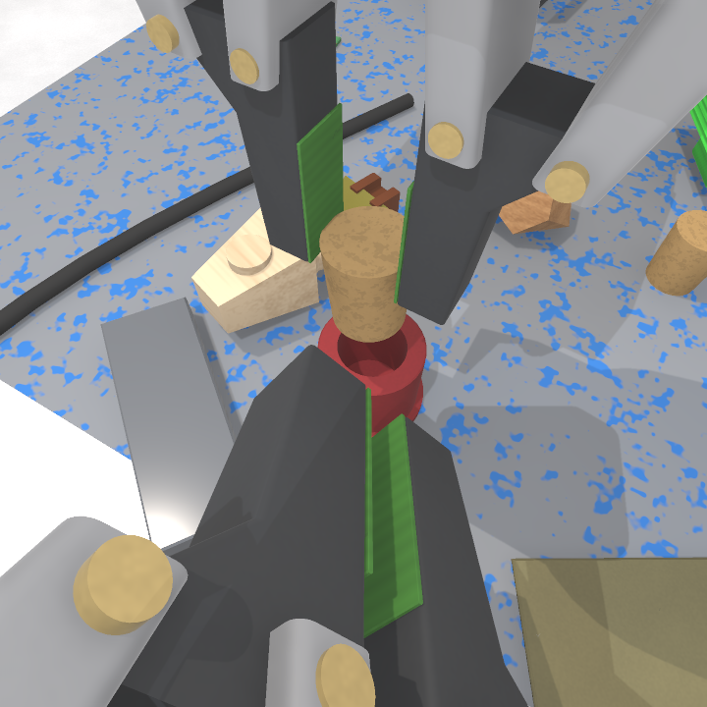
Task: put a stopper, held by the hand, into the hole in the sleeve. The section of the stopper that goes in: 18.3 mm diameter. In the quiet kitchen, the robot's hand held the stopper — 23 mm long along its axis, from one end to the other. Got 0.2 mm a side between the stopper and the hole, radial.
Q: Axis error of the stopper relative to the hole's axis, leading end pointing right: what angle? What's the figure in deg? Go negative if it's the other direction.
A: 2
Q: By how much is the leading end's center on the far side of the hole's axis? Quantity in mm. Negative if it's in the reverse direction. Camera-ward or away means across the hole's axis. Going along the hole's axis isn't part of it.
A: -2
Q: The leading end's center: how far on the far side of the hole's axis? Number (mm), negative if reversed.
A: -2
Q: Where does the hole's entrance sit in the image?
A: (372, 345)
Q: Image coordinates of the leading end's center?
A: (369, 311)
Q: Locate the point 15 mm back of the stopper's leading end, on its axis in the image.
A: (369, 268)
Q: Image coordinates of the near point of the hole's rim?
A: (370, 376)
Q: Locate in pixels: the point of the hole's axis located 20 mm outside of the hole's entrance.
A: (375, 299)
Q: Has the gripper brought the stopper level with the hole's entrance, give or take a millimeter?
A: no
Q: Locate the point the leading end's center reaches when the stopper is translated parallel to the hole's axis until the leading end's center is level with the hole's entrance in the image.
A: (366, 353)
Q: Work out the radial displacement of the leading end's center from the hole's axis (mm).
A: 3 mm
